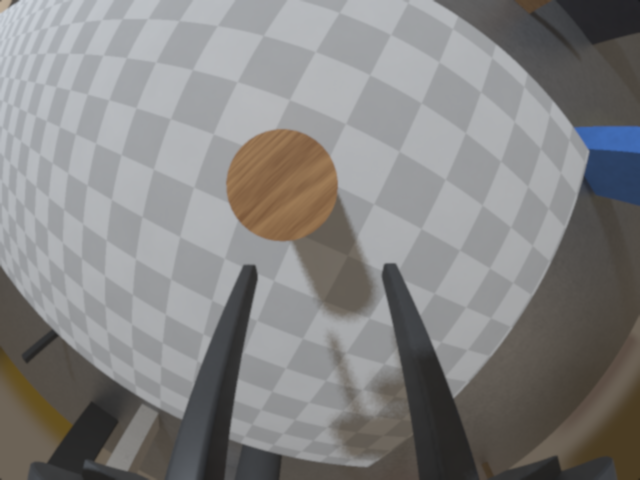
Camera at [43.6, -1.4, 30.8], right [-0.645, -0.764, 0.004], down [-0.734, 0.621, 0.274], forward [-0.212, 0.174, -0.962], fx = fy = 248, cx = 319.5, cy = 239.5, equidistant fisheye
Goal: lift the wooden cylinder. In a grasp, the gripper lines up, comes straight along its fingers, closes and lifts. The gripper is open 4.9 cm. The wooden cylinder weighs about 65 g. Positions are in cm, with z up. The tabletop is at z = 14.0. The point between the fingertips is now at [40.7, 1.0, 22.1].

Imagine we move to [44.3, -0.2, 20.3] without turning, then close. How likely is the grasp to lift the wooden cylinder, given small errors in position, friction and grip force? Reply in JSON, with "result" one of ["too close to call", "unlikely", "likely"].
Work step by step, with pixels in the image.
Open fingertips: [231, 179] and [344, 176]
Their height above the table: 6.3 cm
Way in: clear.
The fingers overlap it by 1.6 cm from their tips.
Width at the pads: 4.1 cm
Once gripped, the pads press on it head-on.
Weight: about 65 g
Center of mass: [291, 181]
The pads can hold that.
Answer: {"result": "likely"}

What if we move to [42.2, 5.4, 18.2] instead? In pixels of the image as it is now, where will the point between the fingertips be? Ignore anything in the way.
[244, 270]
